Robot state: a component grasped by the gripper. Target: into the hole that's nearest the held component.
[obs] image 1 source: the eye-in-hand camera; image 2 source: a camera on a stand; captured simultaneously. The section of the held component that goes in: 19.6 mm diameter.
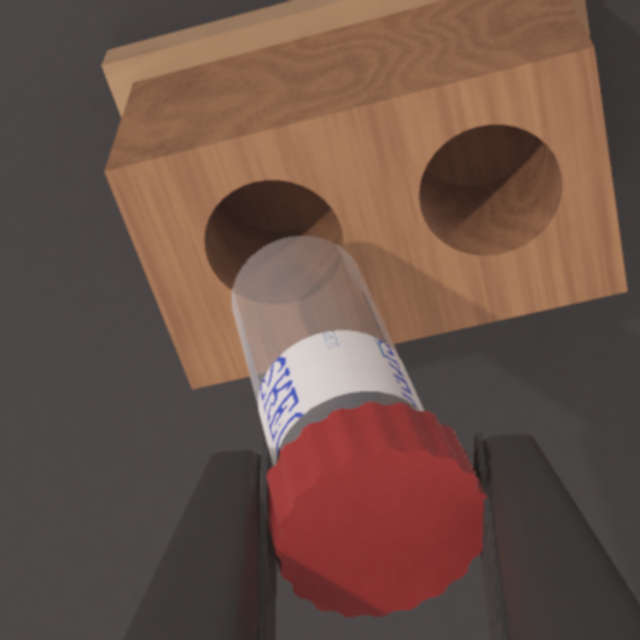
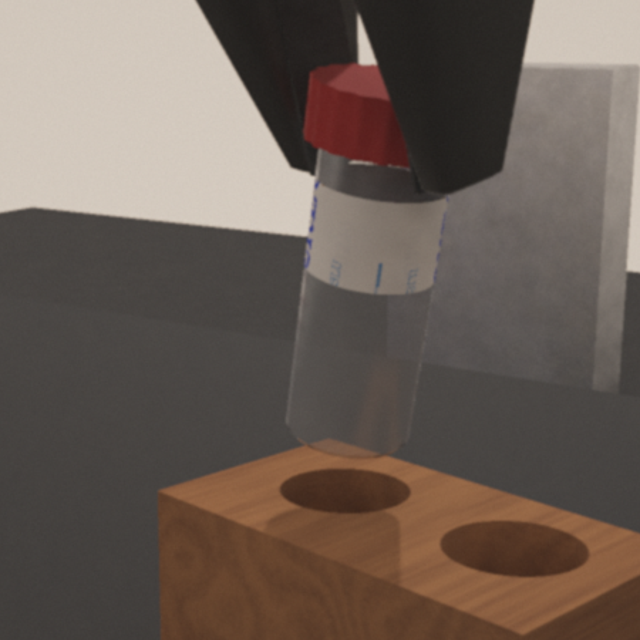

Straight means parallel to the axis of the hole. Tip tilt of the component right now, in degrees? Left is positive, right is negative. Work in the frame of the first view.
+11°

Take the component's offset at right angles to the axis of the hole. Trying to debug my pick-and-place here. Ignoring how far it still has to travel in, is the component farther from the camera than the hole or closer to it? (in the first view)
Farther

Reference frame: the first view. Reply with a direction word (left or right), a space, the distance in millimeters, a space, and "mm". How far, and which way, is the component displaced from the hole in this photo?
right 3.7 mm

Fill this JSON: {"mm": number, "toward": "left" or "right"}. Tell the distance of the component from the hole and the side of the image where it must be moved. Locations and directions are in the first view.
{"mm": 3.7, "toward": "left"}

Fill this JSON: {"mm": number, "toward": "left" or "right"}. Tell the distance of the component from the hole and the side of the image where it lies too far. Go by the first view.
{"mm": 3.7, "toward": "right"}
